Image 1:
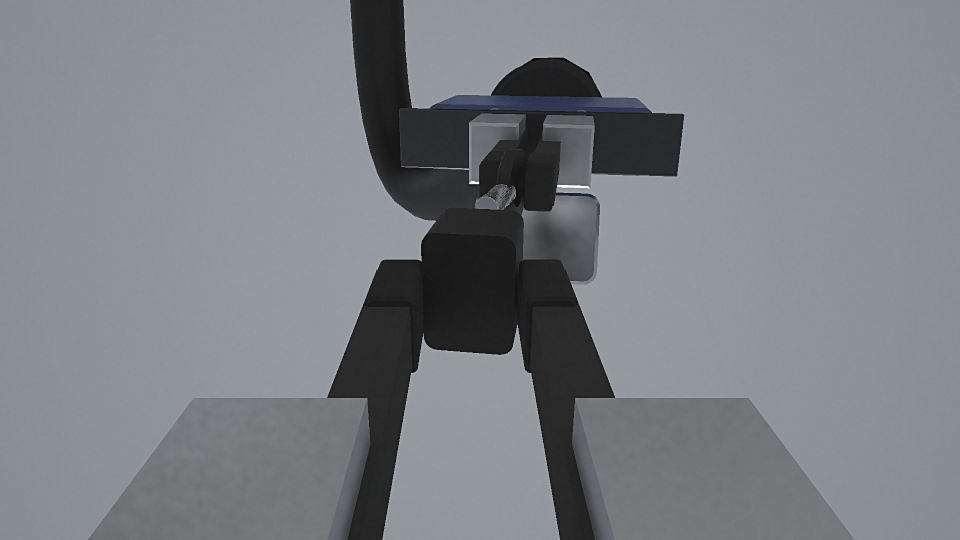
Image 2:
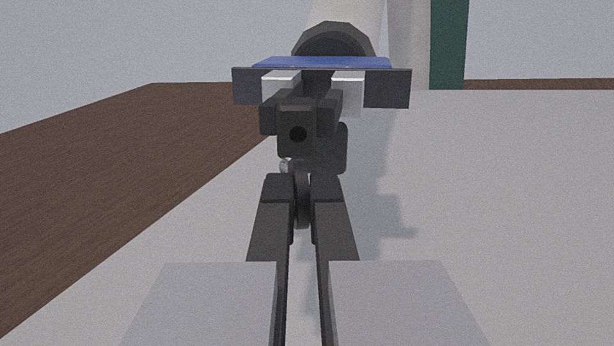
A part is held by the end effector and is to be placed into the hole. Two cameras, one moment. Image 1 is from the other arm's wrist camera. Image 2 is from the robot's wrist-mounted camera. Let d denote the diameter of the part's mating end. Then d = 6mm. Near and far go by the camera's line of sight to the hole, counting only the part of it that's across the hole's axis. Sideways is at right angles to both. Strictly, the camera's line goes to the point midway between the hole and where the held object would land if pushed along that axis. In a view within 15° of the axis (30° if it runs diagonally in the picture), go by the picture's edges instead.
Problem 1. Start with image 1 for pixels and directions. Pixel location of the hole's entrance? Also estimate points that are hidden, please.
[485, 259]
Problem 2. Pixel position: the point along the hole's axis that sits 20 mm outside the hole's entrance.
[497, 229]
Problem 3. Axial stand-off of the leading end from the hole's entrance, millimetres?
27.1 mm
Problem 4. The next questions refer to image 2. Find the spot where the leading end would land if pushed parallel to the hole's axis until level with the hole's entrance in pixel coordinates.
[289, 141]
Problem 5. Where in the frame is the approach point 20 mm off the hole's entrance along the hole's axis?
[297, 150]
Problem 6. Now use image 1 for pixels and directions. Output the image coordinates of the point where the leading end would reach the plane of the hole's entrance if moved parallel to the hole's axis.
[467, 245]
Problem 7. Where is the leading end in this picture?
[486, 208]
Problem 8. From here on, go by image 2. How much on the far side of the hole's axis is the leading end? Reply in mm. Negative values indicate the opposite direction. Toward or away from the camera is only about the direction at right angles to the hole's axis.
+3.0
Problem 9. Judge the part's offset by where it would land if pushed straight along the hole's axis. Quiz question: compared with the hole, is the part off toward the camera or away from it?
Away from it
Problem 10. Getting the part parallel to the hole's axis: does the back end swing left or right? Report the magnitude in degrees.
left, 9°
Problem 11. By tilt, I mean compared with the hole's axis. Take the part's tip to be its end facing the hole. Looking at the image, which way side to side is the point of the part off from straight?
Left
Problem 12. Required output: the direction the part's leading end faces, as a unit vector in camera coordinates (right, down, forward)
[-0.17, -0.36, 0.92]
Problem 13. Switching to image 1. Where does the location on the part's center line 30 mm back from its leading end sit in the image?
[518, 181]
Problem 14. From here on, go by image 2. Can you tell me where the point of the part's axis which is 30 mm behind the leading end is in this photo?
[301, 203]
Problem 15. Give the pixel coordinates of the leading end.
[287, 165]
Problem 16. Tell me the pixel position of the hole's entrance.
[298, 134]
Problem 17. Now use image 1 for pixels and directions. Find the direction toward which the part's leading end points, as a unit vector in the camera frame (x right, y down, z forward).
[-0.32, 0.34, -0.88]
